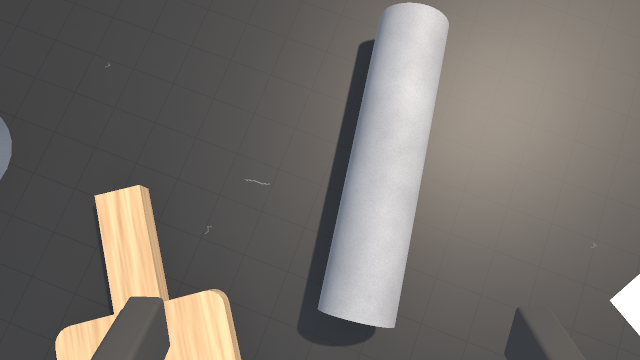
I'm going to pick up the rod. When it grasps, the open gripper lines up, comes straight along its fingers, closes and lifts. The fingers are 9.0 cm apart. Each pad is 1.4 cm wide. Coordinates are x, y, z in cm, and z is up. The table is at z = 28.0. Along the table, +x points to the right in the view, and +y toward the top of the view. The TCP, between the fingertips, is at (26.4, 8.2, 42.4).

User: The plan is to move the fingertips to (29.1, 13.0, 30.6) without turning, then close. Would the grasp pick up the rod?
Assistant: Yes.

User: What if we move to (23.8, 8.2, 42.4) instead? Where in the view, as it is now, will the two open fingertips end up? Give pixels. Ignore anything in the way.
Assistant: (66, 322) and (409, 331)

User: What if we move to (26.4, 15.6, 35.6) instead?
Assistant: (228, 128) and (429, 134)
